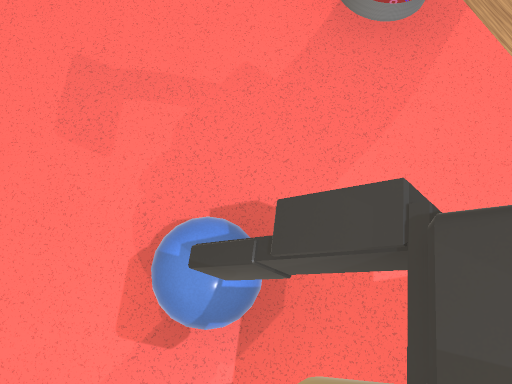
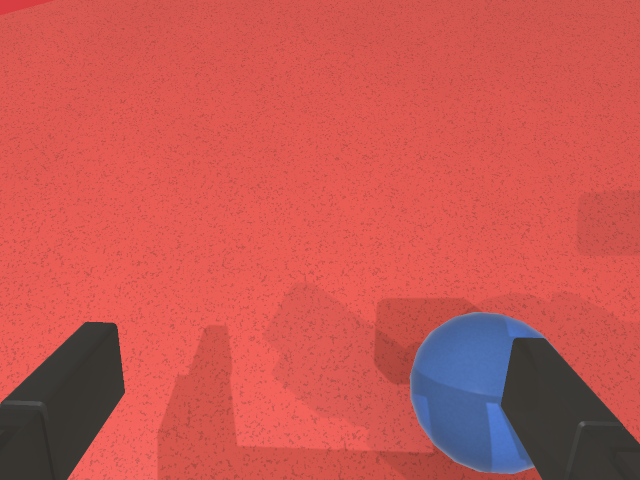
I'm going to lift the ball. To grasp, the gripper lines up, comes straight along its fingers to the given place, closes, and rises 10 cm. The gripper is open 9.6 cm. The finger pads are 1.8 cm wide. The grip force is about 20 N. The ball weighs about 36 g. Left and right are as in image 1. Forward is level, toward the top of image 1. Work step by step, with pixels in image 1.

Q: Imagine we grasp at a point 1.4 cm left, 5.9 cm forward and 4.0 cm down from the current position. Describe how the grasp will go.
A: Open fingertips: [149, 380] and [191, 171]
Their height above the table: 1.8 cm
Way in: clear.
The fingers overlap it by 4.1 cm from their tips.
Width at the pads: 4.8 cm
Once gripped, the pads press on it head-on.
Weight: about 36 g
Center of mass: [207, 272]
The pads can hold that.
Answer: It's held firmly, and lifts cleanly.
